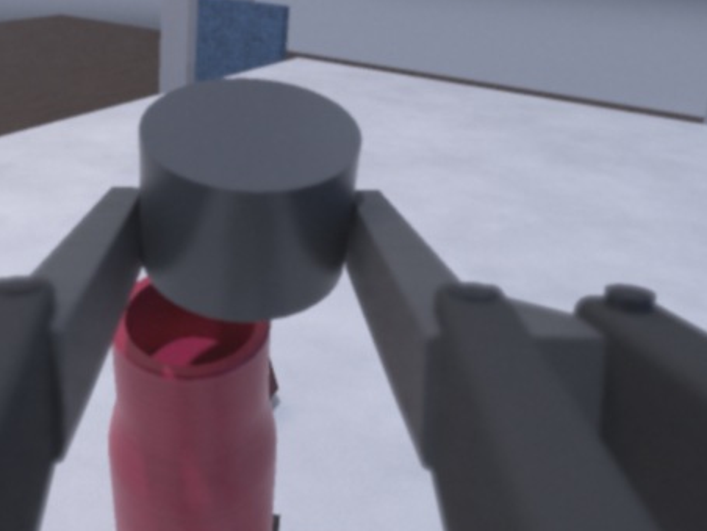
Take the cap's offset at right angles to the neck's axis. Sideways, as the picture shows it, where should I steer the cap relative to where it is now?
Further left
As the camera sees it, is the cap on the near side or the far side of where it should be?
the near side
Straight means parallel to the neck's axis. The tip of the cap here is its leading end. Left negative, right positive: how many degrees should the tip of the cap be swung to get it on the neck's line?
2°
